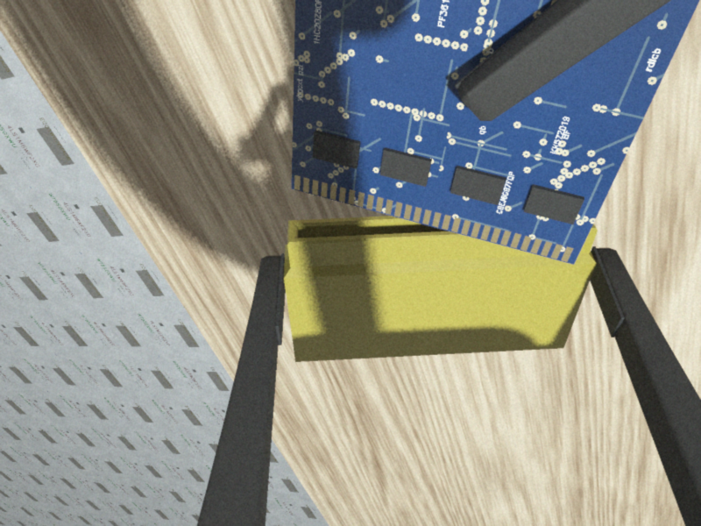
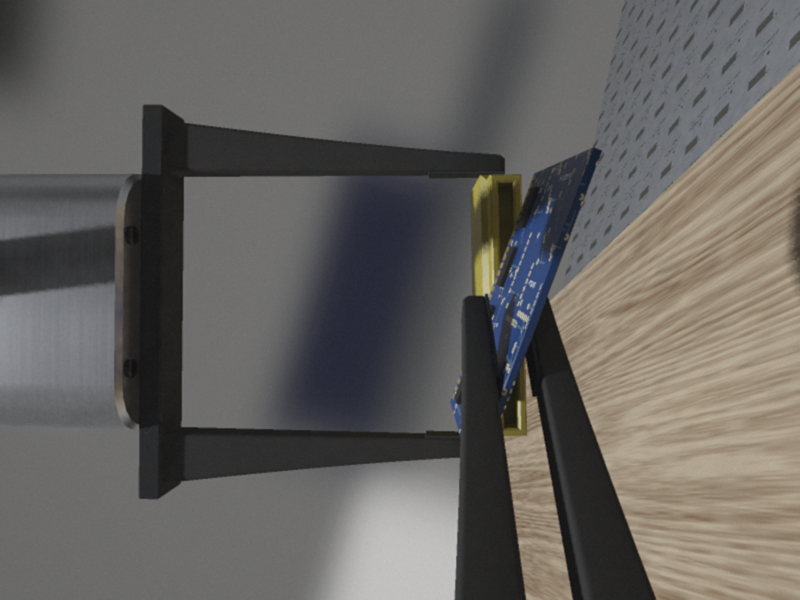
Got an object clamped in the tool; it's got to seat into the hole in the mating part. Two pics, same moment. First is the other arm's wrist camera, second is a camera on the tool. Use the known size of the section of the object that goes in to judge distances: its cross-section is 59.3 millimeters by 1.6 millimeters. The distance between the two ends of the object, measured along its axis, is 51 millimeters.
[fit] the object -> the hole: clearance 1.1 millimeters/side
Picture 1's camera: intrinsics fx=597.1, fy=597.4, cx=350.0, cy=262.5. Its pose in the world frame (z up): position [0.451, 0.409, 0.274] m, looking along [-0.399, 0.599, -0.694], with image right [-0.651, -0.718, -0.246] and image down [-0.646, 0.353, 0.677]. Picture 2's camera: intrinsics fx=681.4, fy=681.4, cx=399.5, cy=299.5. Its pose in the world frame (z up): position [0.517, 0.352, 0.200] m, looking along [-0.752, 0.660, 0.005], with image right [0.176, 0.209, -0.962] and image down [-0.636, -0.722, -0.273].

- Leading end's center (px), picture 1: [427, 223]
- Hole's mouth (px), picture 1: [440, 224]
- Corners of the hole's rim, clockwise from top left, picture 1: [297, 224], [579, 212], [585, 223], [297, 236]
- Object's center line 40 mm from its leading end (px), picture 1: [471, 30]
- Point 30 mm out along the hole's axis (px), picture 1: [455, 96]
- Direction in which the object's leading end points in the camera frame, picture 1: [-0.08, 0.72, 0.69]
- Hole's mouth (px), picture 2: [508, 305]
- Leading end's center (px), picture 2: [494, 290]
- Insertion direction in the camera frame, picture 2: [0.01, 0.00, 1.00]
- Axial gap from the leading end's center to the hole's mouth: 3.7 mm
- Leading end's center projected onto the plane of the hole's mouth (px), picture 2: [492, 290]
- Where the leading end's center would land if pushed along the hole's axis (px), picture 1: [426, 237]

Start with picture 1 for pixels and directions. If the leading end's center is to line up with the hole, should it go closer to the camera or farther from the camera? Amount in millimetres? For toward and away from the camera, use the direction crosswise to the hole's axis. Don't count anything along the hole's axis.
Farther, 4.6 mm

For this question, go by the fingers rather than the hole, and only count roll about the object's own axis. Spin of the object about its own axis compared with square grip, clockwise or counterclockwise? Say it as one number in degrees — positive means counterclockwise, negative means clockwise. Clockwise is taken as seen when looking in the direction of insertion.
-21

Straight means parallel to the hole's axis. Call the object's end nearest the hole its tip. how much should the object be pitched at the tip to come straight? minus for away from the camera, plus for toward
-2°

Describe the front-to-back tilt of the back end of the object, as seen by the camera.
Leaning away from the camera

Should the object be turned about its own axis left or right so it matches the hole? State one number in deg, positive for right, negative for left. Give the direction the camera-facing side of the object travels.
21

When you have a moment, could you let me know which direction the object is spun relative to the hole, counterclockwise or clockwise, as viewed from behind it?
Clockwise

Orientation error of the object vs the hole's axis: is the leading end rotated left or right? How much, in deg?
Left, 6°

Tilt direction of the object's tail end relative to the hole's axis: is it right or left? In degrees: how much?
Right, 6°

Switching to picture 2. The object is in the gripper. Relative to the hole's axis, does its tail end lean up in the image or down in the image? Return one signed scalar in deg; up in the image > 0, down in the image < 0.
-6
